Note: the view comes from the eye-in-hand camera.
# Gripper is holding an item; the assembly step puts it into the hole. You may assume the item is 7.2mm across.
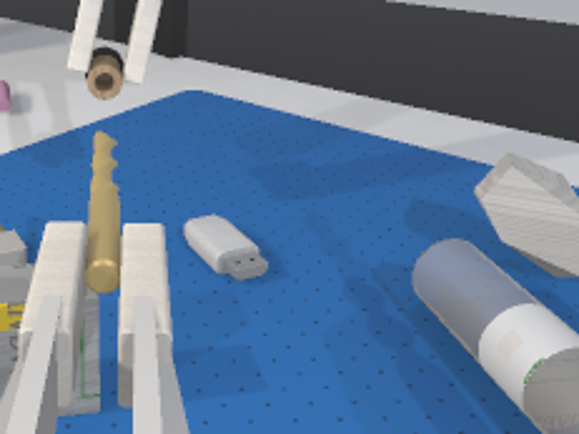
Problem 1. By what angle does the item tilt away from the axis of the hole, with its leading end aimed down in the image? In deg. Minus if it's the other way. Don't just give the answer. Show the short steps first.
Leading end at (105, 139)
50 mm back along its center line: (104, 204)
If it were straight, that would be at (106, 202)
The difference has a component of 2.0 px down in the image
At about 3.96 px/mm, that's 2.0 / 3.96 = 0.5 mm
Its rear end leans asin(0.5 / 50) = 1° that way, so its leading end points up in the image
Answer: -1

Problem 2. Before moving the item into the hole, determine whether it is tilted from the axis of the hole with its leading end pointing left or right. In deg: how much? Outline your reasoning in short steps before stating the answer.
Leading end at (105, 139)
50 mm back along its center line: (104, 204)
If it were straight, that would be at (106, 202)
The difference has a component of 2.2 px left
At about 4.2 px/mm, that's 2.2 / 4.2 = 0.5 mm
Its rear end leans asin(0.5 / 50) = 1° that way, so its leading end points right
Answer: Right, 1°

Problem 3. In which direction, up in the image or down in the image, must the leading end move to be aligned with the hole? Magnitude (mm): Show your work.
Leading end at (105, 139), hole at (104, 82)
Gap along the axis ≈ 58.8 mm
Pushed straight in, it lands at (104, 93)
Its miss has a component of 11.0 px down in the image
Scale that way ≈ 2.52 px/mm
Offset = 11.0 / 2.52 = 4.4 mm
Answer: Up, 4.4 mm
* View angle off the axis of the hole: 13°
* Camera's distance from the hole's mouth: 27.6 cm
